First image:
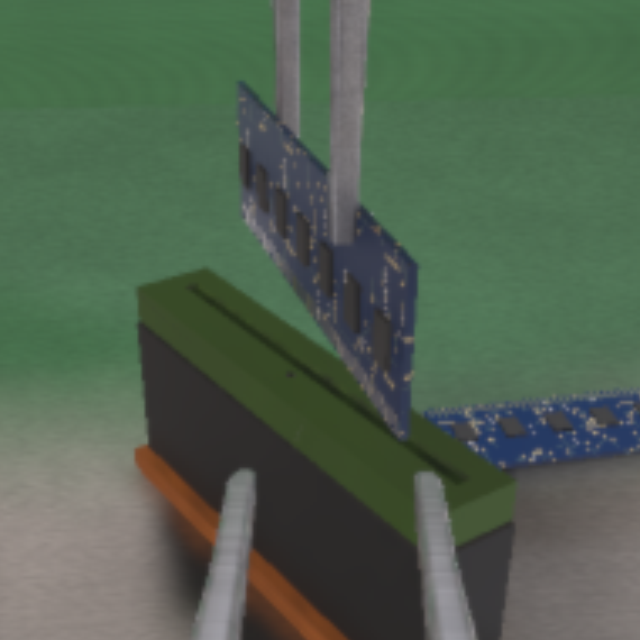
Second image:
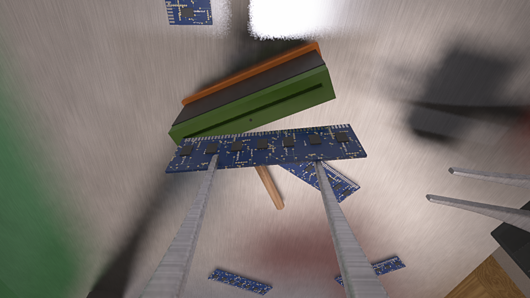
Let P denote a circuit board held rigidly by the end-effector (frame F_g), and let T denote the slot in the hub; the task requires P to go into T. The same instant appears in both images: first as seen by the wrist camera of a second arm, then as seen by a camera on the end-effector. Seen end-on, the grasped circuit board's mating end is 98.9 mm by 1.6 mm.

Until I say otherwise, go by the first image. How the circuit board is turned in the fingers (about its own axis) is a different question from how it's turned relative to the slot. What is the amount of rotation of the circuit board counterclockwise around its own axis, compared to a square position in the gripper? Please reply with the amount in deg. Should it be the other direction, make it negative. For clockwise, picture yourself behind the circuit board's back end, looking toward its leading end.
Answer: 6

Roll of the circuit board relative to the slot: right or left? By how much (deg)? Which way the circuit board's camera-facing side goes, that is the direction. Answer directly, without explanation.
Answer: left, 17°

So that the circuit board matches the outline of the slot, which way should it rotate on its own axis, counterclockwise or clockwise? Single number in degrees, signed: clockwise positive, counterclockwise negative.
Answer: -17

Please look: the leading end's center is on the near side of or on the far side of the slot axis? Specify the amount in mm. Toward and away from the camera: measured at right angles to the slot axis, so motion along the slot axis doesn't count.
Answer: near side, 11 mm

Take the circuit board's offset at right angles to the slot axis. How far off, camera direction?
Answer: 11 mm too close to the camera.
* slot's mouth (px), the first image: (308, 369)
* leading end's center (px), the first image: (309, 308)
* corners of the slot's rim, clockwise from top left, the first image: (192, 289), (200, 287), (459, 473), (450, 477)
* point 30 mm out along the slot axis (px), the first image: (308, 238)
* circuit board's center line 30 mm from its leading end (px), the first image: (310, 159)
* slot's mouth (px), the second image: (247, 114)
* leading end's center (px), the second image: (264, 132)
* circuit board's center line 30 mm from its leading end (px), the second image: (263, 163)
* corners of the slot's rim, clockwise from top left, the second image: (184, 136), (318, 84), (319, 88), (186, 139)
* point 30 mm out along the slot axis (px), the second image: (244, 138)
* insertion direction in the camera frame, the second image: [0.01, -0.57, 0.82]
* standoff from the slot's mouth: 20 mm
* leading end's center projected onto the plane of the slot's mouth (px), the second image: (264, 116)
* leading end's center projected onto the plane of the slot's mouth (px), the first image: (309, 395)

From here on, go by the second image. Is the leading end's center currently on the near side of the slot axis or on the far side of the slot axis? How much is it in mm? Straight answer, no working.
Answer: far side, 1 mm
